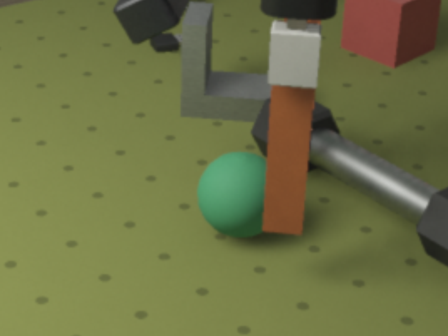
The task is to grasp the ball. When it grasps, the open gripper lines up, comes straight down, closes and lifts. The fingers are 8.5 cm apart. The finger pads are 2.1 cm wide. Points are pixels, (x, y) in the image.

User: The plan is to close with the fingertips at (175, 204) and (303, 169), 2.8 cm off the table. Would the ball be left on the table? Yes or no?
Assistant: No
